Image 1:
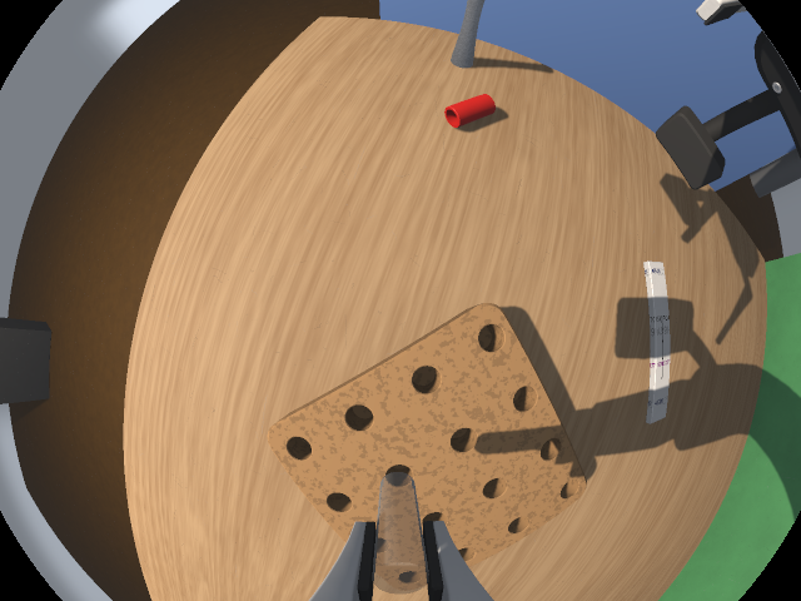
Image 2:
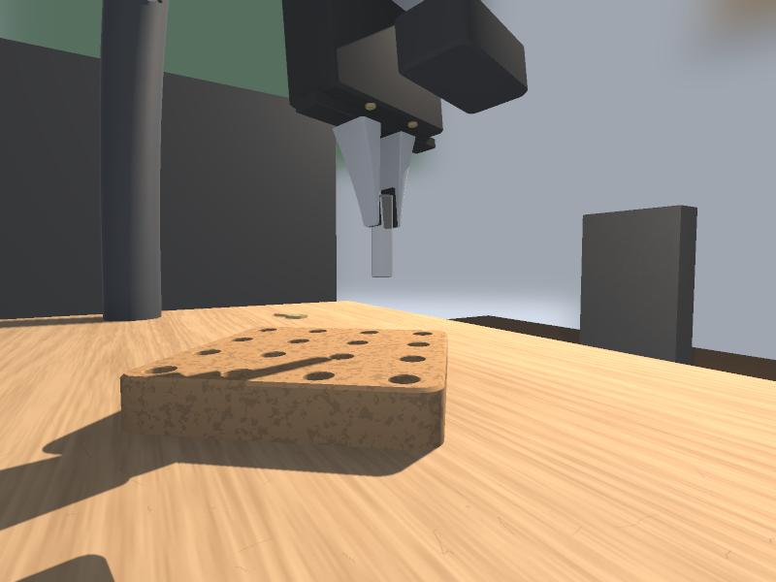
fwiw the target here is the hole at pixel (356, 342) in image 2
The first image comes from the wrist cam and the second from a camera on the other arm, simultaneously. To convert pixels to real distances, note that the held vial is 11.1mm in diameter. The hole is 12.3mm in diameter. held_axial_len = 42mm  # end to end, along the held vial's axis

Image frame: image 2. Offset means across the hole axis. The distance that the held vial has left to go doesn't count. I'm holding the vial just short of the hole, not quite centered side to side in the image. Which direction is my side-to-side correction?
Leftward.
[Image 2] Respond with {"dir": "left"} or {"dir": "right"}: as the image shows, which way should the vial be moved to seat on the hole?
{"dir": "left"}
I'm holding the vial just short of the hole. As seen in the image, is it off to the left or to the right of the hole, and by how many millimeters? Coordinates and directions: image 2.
To the right, 14 mm
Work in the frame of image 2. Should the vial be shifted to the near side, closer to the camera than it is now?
No
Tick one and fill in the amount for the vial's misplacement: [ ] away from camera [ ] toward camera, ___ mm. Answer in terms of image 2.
Toward camera, 11 mm
